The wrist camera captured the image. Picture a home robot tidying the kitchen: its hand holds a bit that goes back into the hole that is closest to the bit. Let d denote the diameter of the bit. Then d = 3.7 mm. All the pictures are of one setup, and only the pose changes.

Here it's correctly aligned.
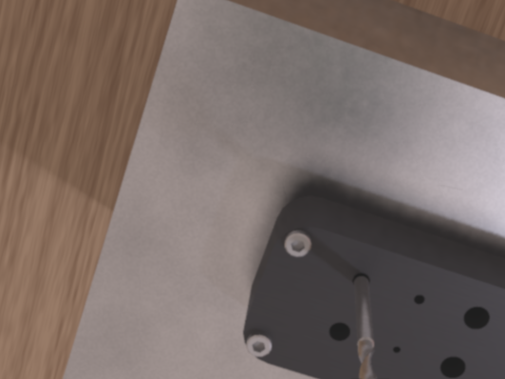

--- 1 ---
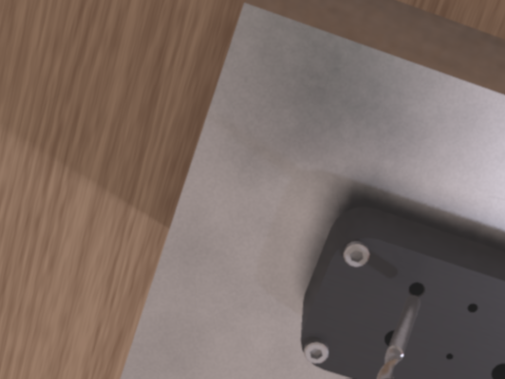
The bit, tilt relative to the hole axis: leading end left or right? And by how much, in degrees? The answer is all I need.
13° right
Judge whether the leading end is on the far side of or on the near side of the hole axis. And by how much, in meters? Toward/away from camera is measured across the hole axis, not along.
0.0011 m to the near side
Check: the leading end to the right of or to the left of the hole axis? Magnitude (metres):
0.0013 m left
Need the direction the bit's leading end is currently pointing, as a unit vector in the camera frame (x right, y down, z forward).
[0.26, -0.19, 0.95]

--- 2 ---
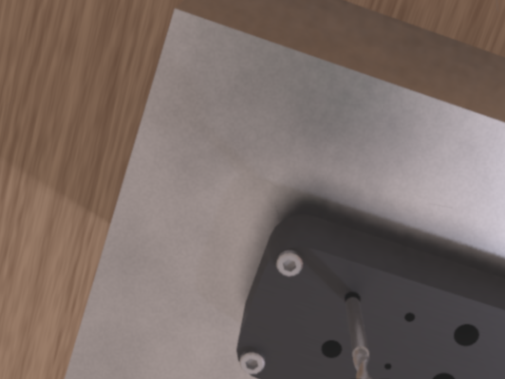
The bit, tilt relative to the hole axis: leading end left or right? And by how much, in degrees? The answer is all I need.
3° left
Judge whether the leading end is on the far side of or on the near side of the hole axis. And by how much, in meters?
0.0000 m
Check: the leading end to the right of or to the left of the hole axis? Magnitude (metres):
0.0000 m
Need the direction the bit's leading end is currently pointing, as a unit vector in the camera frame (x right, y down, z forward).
[-0.04, -0.17, 0.98]

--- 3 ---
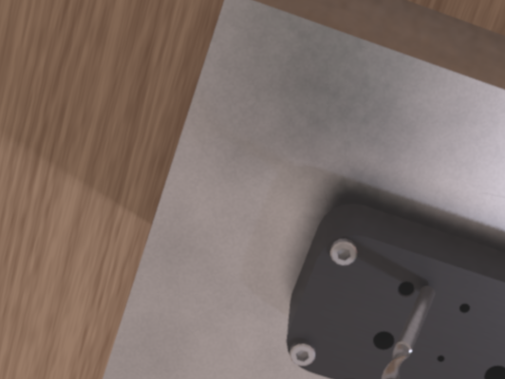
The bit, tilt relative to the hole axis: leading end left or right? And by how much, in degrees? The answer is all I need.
18° right
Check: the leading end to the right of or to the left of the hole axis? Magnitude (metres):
0.0053 m right
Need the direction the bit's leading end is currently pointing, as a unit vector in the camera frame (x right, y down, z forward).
[0.33, -0.26, 0.91]
